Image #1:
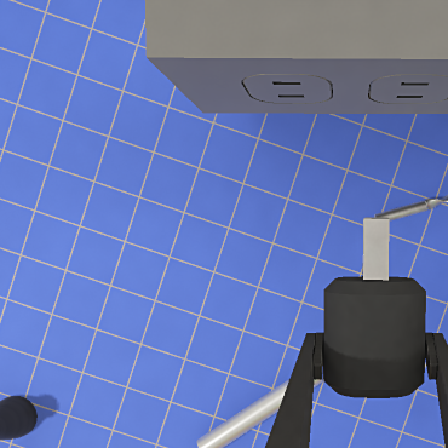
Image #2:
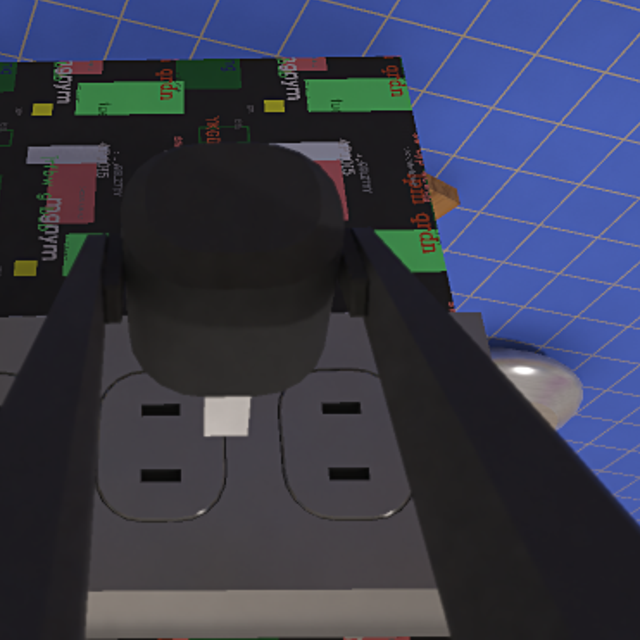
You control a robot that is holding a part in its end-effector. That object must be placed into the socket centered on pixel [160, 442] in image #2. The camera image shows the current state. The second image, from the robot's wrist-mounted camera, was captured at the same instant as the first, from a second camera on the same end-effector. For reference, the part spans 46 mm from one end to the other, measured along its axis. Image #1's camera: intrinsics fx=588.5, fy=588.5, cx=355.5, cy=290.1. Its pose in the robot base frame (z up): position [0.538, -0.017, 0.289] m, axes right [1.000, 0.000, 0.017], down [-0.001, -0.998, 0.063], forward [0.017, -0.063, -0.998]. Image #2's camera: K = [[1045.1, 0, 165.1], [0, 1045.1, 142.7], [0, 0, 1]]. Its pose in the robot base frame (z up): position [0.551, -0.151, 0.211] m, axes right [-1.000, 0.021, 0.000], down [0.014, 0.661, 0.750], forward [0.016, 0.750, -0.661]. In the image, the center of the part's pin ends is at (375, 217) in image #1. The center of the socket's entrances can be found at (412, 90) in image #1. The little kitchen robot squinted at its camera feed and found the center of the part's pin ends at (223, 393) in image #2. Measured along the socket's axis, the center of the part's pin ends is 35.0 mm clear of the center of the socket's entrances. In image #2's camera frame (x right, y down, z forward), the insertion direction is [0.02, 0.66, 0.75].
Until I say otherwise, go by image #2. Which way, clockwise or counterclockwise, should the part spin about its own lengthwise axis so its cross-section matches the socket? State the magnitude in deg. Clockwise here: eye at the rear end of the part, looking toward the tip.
1° clockwise
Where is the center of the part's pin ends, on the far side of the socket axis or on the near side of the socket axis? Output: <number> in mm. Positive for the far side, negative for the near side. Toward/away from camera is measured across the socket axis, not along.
-8.9
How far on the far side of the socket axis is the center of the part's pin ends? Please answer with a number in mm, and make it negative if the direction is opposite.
-8.9
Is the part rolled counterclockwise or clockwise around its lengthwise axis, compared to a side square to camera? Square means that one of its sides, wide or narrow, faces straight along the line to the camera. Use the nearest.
Counterclockwise
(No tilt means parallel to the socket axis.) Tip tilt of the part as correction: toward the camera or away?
As correction, the tip should be tilted 2° away from the camera.
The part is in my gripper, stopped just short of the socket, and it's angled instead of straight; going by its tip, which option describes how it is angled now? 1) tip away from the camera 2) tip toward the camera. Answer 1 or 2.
2
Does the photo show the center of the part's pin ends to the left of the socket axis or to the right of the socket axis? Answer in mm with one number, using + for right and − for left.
+10.4
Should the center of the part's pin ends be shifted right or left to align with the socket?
Left
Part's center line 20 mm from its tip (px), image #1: (374, 294)
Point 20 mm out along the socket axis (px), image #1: (411, 164)
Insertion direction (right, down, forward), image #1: [0.00, -1.00, -0.06]
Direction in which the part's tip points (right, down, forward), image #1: [0.01, -0.99, -0.10]
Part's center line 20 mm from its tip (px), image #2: (226, 318)
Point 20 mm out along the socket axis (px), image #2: (157, 388)
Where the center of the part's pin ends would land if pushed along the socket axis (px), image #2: (219, 489)
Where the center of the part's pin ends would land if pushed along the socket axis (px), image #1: (375, 80)
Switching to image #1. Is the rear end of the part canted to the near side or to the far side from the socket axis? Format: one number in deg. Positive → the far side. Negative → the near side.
+2
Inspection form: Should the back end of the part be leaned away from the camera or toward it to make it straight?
The back end should be leaned 2° toward the camera.
